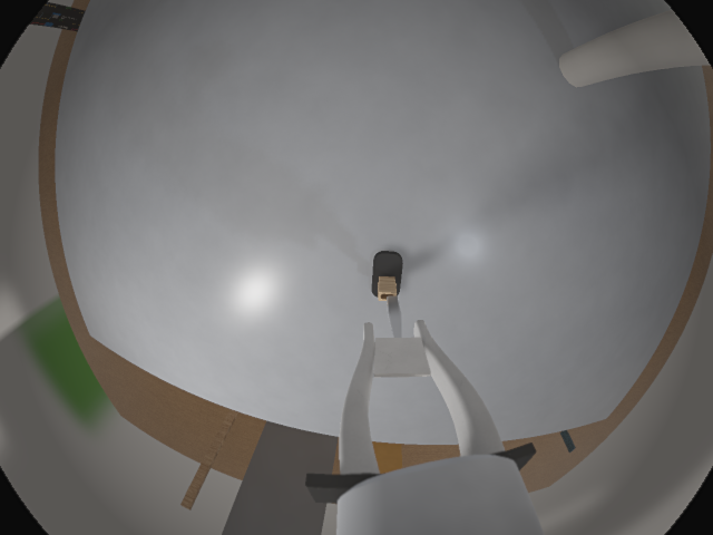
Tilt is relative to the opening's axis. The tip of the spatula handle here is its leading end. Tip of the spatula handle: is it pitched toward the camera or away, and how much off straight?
Away, 8°
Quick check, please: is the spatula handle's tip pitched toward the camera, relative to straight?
No
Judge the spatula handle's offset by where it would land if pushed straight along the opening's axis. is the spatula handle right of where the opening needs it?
yes
